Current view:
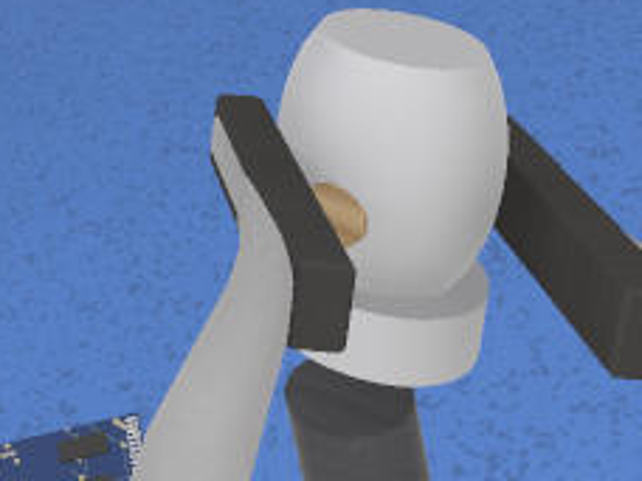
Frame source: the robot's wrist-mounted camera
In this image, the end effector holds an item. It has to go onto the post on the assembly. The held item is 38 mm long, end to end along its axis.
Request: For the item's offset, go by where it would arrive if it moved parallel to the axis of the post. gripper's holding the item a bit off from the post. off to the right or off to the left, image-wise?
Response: to the right

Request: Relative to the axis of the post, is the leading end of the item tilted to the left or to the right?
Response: left

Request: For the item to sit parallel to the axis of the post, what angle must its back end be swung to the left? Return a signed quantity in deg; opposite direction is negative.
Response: 16

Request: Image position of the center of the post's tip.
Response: (348, 392)

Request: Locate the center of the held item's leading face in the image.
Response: (362, 318)

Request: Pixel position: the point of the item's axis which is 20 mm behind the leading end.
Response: (383, 175)

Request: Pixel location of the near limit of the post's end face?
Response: (356, 437)

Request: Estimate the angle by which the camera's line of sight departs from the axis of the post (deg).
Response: 50

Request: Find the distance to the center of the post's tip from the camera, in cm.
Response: 18.6 cm

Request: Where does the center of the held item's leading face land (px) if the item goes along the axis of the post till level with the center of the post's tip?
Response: (376, 387)
